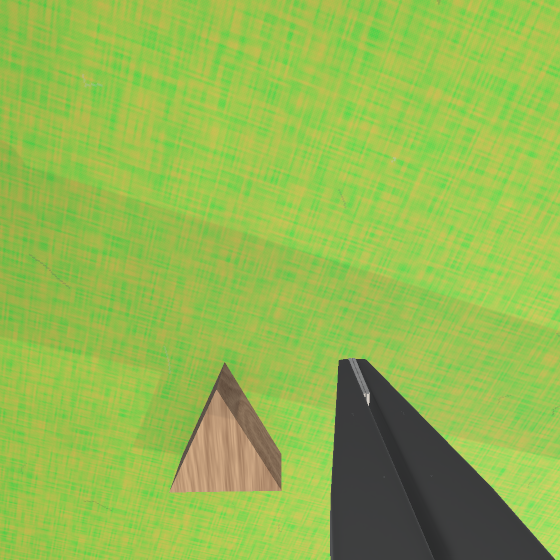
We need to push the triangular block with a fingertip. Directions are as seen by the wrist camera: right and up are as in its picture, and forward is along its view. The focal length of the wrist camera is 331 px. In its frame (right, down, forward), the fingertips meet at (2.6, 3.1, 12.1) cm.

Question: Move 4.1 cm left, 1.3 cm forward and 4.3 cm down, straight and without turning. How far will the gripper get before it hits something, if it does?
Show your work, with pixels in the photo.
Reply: Path of the gripper's tip: (351, 364) to (244, 462)
Height above the table: 1.5 cm to 1.5 cm
After 4.5 cm, a finger hits the triangular block at (243, 494).
Answer: About 4.5 cm

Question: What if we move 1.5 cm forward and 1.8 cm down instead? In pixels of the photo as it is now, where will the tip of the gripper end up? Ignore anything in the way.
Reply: (343, 398)

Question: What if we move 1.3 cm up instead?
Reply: (351, 328)

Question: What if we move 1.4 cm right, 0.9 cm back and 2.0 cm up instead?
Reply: (396, 312)

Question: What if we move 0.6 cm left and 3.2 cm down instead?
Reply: (336, 450)
